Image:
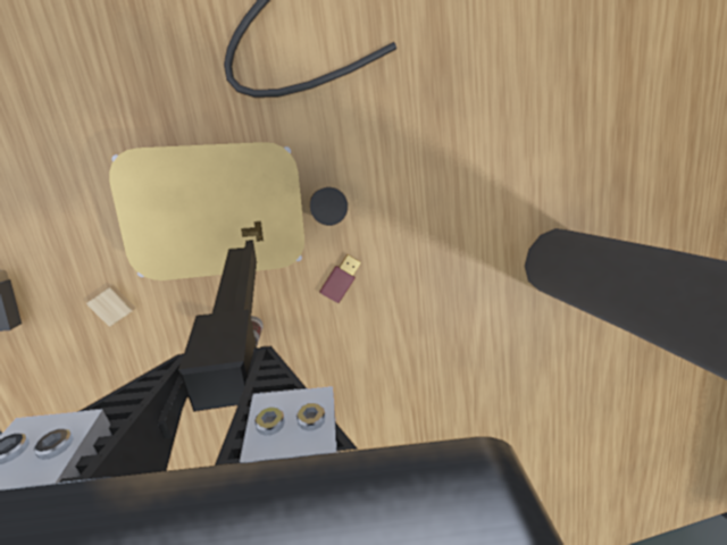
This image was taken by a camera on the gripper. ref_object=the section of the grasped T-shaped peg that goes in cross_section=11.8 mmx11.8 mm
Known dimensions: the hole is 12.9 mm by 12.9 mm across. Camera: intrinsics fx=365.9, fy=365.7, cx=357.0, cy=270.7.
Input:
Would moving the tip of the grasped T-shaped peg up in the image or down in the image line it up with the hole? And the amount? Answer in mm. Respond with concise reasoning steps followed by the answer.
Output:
Tip at (242, 251), hole at (252, 231)
Gap along the axis ≈ 60.5 mm
Pushed straight in, it lands at (253, 233)
Its miss has a component of 1.5 px down in the image
Scale that way ≈ 1.6 px/mm
Offset = 1.5 / 1.6 = 0.9 mm
Answer: 0.9 mm up

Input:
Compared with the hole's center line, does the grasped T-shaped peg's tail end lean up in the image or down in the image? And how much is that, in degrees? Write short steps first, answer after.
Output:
Tip at (242, 251)
50 mm back along its center line: (230, 316)
If it were straight, that would be at (225, 280)
The difference has a component of 37.9 px down in the image
At about 2.78 px/mm, that's 37.9 / 2.78 = 13.6 mm
Its tail end leans asin(13.6 / 50) = 16° that way, so its tip points up in the image
Answer: 16° down

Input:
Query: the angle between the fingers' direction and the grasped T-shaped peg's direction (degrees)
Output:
5

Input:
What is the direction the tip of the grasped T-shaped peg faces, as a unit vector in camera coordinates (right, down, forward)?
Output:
[-0.18, -0.50, 0.85]

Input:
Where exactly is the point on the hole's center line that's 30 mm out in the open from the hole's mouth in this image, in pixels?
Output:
(247, 239)
